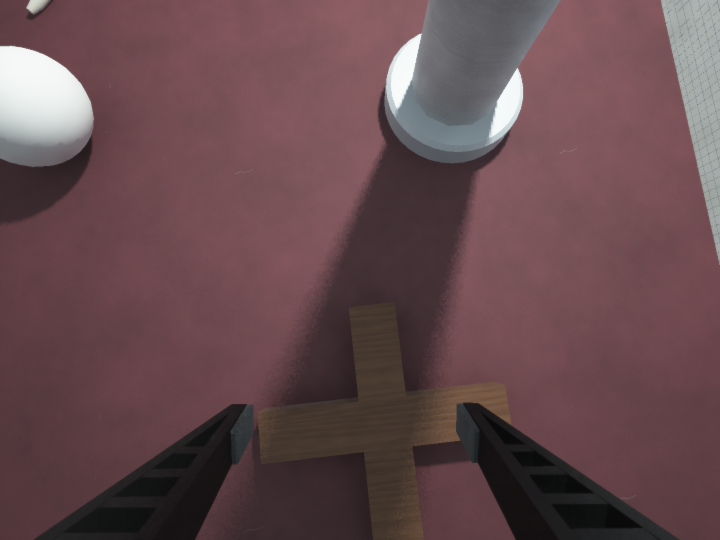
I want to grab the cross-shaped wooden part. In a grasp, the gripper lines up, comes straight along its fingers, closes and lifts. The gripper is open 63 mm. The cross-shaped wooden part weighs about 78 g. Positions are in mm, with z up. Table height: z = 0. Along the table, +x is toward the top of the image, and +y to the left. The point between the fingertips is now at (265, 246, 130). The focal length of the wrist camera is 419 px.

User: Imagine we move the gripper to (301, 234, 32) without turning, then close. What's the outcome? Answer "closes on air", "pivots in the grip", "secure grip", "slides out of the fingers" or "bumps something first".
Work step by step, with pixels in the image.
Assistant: Open fingertips: (319, 319) and (432, 319)
Their height above the table: 32 mm
Way in: clear.
Between the pads: nothing. They close 12 mm short of it.
Answer: closes on air
